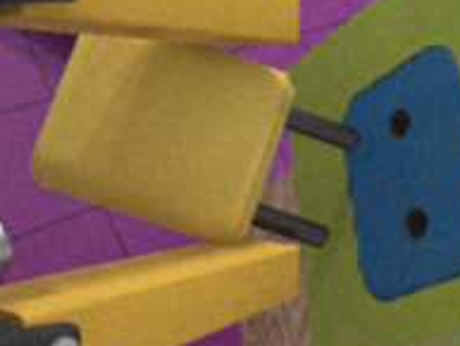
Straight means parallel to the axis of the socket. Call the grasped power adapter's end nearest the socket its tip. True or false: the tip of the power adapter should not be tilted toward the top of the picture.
False

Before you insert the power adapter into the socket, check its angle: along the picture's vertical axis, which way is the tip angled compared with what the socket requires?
Down

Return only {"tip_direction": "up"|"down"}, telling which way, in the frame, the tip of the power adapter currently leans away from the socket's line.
{"tip_direction": "down"}

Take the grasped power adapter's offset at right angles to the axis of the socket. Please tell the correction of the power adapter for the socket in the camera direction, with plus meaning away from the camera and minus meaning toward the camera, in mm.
-12.2 mm

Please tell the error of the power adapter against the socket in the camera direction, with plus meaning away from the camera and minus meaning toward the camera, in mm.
+12.2 mm

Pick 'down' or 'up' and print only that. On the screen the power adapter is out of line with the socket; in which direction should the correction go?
up

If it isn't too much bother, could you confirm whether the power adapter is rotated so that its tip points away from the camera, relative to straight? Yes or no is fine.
No

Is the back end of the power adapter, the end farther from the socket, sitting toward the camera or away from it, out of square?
Away from it
